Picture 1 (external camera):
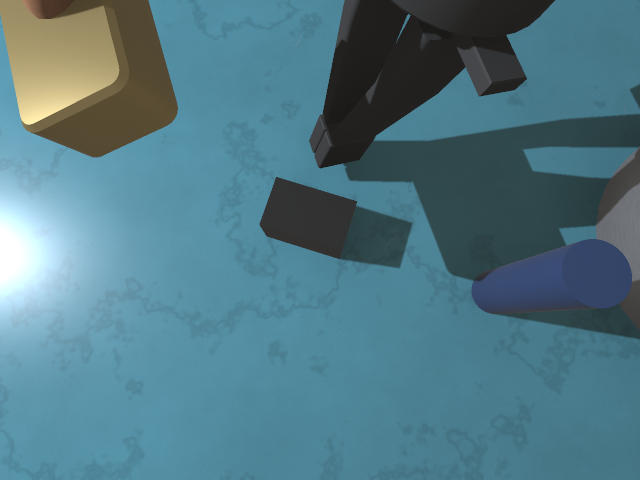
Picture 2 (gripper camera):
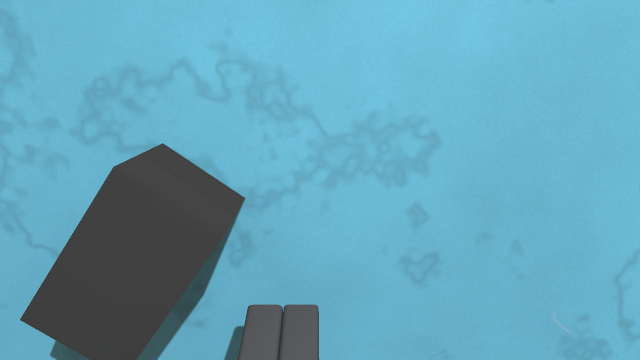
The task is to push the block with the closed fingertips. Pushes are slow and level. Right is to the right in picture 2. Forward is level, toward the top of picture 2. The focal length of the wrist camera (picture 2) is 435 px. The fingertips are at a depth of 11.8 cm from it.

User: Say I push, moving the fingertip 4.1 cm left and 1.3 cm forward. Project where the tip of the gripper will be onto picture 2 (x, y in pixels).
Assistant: (128, 294)

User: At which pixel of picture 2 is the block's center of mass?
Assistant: (144, 252)

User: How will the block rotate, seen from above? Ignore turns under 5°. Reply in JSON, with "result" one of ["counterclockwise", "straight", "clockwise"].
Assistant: {"result": "clockwise"}

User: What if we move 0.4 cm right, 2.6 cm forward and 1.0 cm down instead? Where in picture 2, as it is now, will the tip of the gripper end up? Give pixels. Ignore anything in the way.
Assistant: (300, 236)

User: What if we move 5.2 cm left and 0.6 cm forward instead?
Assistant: (90, 318)
